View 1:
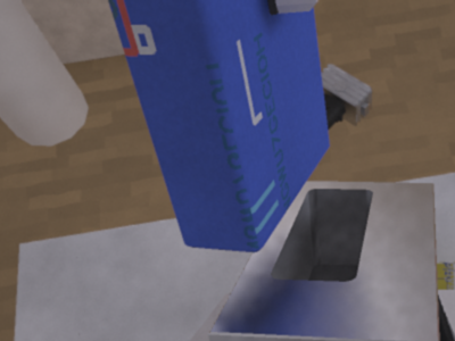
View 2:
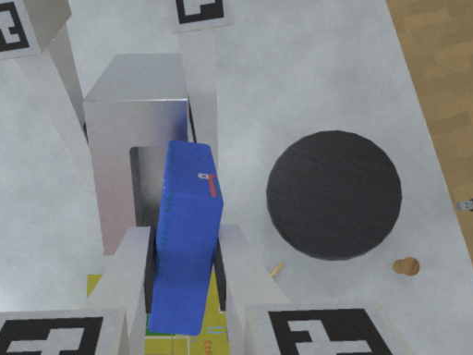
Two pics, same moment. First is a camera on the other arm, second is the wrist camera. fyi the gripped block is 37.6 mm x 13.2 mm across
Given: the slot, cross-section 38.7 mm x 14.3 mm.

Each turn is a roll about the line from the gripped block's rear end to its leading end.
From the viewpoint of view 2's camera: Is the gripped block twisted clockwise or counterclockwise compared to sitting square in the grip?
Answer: clockwise
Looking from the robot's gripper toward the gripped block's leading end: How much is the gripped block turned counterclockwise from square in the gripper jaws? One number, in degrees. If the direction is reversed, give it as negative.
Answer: -9.0
